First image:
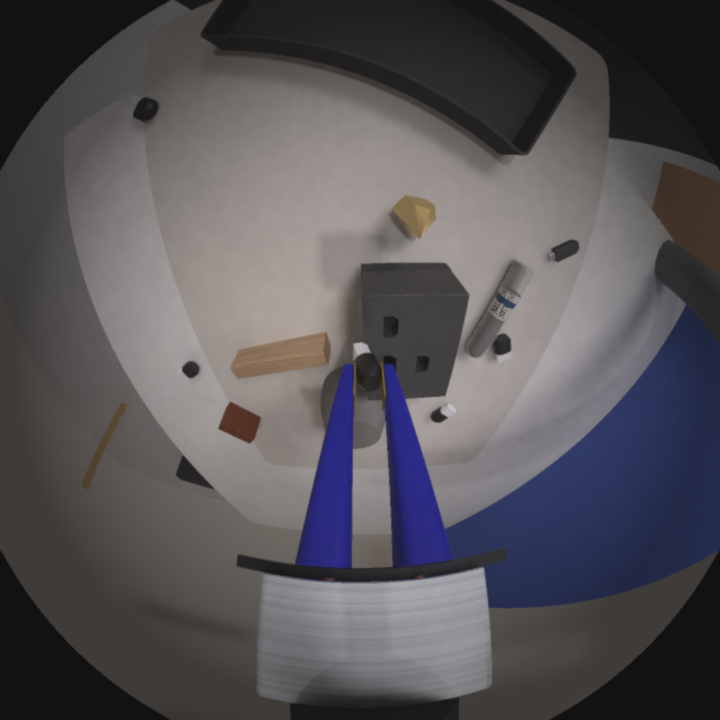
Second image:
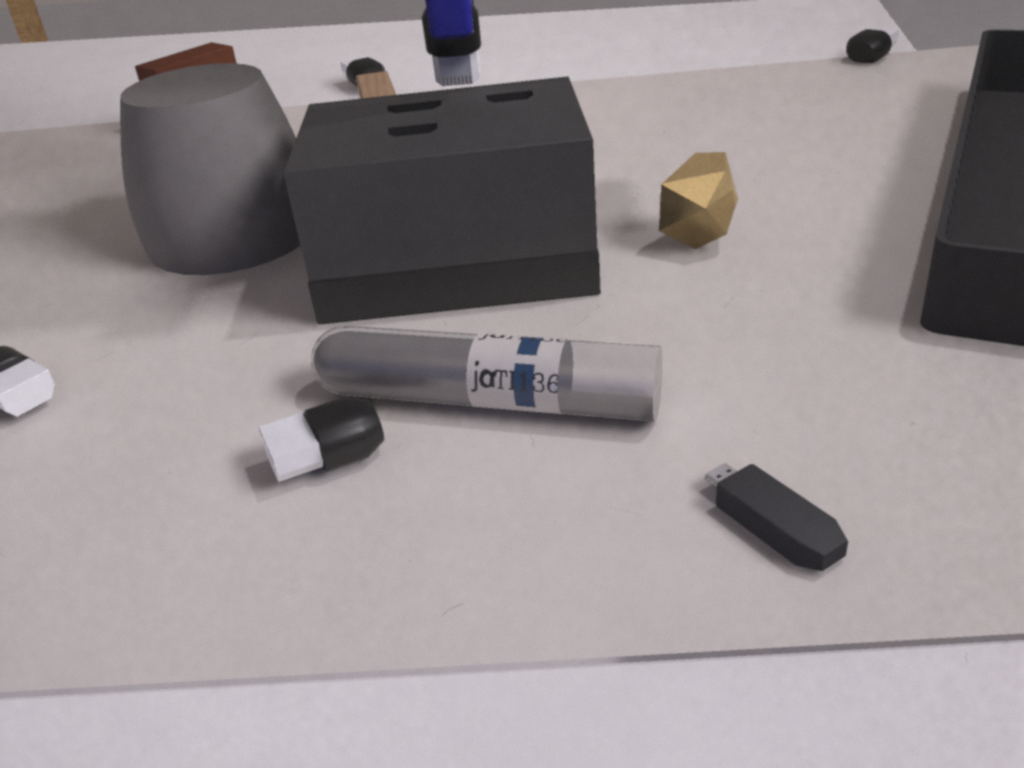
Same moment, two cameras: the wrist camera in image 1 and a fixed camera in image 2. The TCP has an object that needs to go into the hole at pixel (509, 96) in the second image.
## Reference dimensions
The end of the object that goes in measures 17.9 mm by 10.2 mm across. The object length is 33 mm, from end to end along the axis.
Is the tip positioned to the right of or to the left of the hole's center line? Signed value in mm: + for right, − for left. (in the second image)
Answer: -20
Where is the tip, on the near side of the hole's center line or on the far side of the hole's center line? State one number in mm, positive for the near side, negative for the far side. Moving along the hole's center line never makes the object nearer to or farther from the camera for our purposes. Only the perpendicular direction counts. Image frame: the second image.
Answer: -22
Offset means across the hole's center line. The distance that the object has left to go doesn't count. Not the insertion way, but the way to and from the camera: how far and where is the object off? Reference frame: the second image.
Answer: 22 mm too far from the camera
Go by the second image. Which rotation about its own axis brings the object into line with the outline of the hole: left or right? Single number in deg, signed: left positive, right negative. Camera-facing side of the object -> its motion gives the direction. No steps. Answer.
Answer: -3
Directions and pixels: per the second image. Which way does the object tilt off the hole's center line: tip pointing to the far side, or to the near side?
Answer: far side
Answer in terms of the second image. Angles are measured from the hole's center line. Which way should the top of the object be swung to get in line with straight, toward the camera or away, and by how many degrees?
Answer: Away from the camera, 13°
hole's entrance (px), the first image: x=390, y=327
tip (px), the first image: x=360, y=352
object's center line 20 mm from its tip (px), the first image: x=367, y=370
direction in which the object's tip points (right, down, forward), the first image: [-0.23, -0.64, 0.73]
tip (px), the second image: x=457, y=78
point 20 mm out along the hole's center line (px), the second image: x=505, y=43
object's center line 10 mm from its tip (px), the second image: x=454, y=56
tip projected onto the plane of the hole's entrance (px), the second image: x=458, y=84
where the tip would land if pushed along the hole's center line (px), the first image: x=360, y=350
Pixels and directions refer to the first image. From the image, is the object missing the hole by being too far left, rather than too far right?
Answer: Yes
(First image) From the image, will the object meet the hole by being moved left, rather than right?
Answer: No
